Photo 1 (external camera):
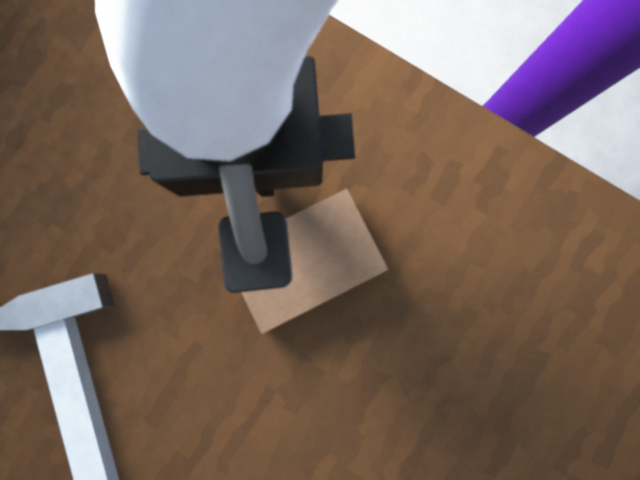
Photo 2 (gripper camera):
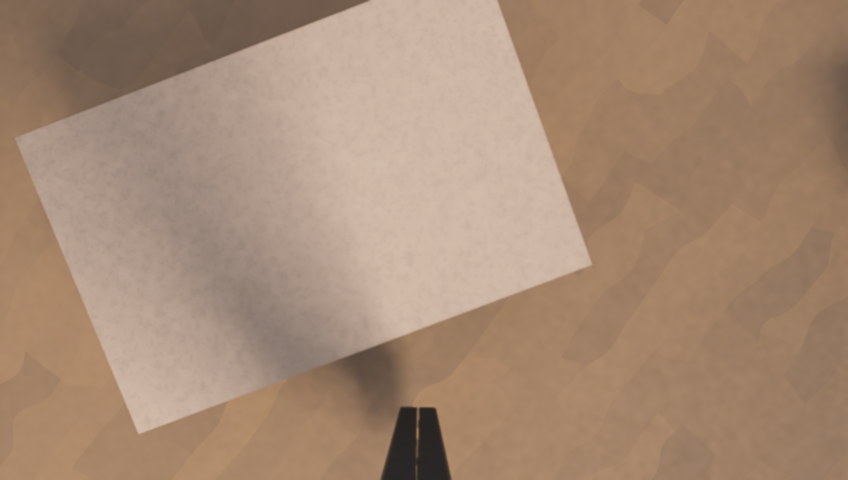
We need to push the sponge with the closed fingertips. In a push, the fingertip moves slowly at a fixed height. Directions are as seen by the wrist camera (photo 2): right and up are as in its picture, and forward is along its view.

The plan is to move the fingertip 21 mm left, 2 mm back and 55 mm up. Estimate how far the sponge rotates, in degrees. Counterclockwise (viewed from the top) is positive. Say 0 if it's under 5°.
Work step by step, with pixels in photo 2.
The push goes from [417, 448] to [333, 231].
In photo 2, it goes mostly up.
The center of mass is at [323, 205].
The push's line passes through the center of mass.
Pushing up, through the center of mass, slides it with almost no turn.
Answer: 0
